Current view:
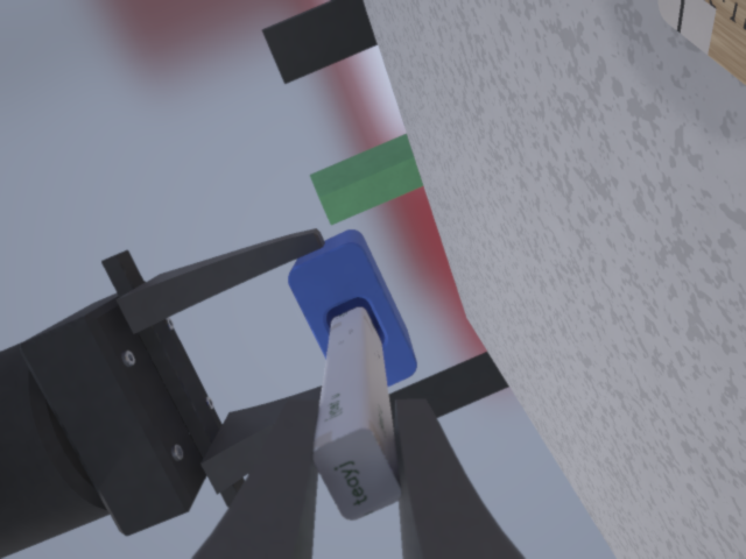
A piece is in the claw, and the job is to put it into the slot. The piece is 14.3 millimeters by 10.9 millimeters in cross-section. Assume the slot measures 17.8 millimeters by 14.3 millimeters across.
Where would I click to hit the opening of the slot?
x=355, y=329
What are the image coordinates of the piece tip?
x=356, y=334
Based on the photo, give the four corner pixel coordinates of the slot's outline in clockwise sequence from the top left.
x=321, y=313, x=364, y=293, x=389, y=345, x=346, y=364
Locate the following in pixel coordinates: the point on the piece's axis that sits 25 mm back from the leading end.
x=356, y=360
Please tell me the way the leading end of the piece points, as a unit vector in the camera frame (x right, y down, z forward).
[-0.03, -0.18, 0.98]
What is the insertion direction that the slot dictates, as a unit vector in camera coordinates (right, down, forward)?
[-0.02, -0.18, 0.98]
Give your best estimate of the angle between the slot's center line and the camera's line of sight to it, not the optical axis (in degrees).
15
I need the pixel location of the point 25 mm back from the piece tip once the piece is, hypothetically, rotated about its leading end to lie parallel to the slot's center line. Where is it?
x=356, y=360
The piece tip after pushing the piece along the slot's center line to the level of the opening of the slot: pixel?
x=356, y=326
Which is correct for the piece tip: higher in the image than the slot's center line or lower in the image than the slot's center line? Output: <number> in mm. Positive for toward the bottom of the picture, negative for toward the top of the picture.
-0.9
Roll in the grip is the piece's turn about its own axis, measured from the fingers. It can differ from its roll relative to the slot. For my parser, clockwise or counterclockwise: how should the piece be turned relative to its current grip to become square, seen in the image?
clockwise
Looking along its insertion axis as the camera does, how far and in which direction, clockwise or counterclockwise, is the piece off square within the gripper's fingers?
It's 25° counterclockwise off square in the fingers.
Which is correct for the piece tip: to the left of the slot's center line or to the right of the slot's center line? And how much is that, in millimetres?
0.3 mm right
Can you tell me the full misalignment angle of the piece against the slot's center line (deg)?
0
